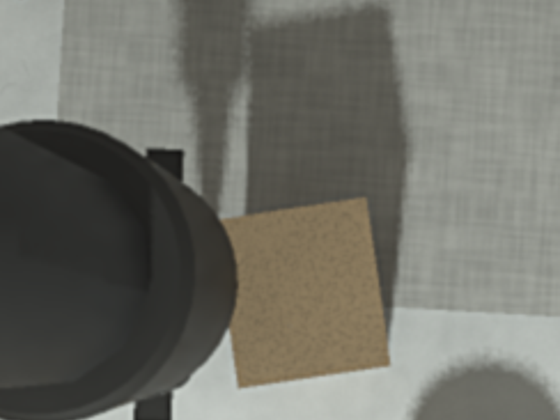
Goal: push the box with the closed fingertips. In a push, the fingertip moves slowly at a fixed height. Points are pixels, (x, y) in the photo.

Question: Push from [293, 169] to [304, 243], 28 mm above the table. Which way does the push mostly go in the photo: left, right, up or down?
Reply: down

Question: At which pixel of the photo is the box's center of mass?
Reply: [309, 295]

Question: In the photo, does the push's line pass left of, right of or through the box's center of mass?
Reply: Through it

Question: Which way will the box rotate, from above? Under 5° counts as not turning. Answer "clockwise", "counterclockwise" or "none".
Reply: none
